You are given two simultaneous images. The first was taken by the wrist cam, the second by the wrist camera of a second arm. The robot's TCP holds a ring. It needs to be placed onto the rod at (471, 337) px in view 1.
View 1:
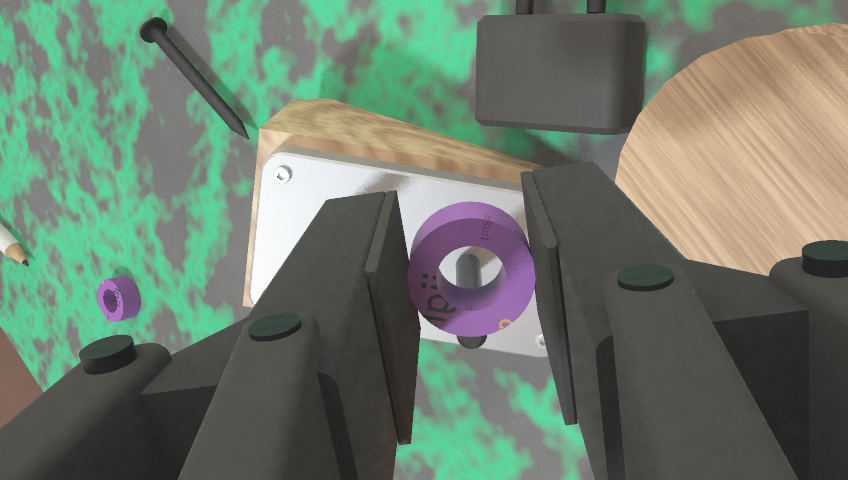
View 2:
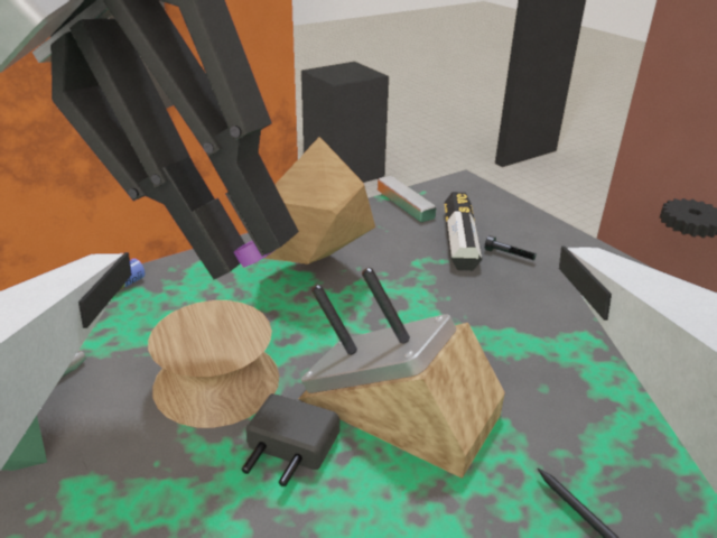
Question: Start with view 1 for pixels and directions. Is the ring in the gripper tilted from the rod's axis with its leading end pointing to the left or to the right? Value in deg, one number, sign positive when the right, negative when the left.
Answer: 0

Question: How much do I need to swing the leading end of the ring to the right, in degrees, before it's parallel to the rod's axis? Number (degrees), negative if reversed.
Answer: 0

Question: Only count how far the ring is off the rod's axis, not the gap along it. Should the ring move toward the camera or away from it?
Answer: away

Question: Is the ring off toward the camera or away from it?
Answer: toward
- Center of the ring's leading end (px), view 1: (470, 258)
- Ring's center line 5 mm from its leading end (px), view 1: (470, 270)
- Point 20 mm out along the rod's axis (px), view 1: (474, 388)
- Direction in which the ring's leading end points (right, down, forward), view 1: [0.03, -0.33, 0.94]
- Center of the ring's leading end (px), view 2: (260, 258)
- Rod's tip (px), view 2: (315, 286)
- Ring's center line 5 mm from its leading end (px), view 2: (254, 248)
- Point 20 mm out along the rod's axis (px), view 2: (296, 252)
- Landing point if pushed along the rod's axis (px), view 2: (290, 310)
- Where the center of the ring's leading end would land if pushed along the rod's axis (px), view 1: (466, 204)
